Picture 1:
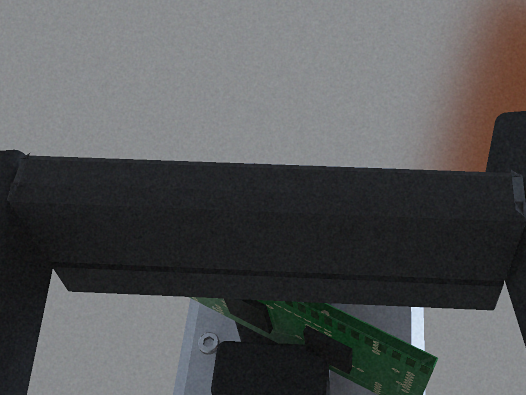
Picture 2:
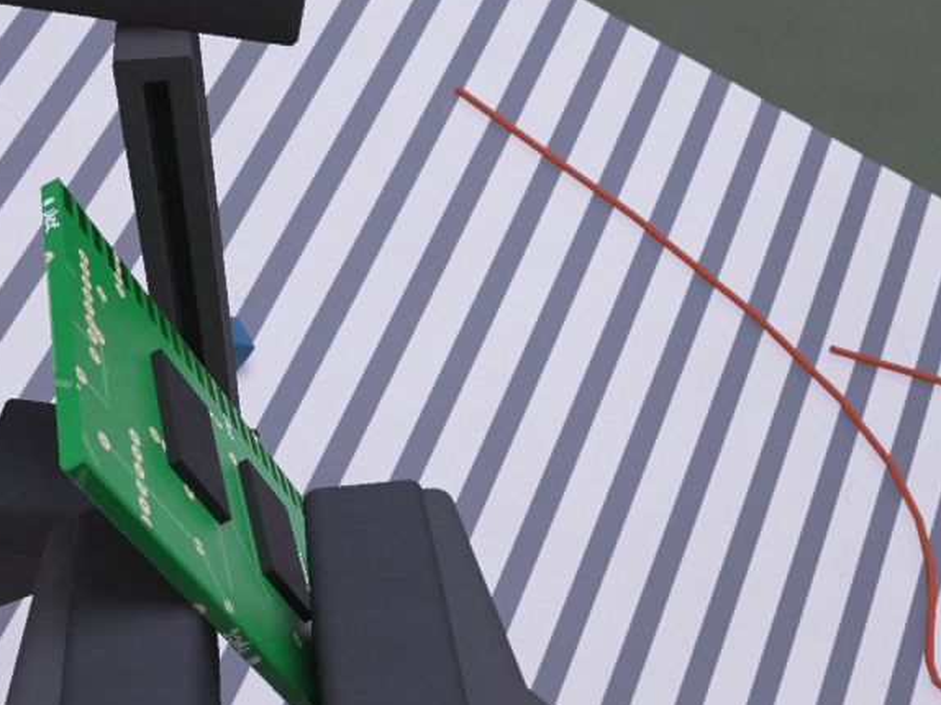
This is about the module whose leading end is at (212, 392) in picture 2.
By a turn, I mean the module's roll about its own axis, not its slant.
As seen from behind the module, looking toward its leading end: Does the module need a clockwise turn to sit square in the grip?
Yes
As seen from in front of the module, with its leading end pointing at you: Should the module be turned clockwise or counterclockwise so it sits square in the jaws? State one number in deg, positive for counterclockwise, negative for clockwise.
23
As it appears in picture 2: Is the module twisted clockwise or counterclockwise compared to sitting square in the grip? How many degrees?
23 deg counterclockwise
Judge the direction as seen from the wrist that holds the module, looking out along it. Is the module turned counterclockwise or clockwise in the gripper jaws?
Counterclockwise
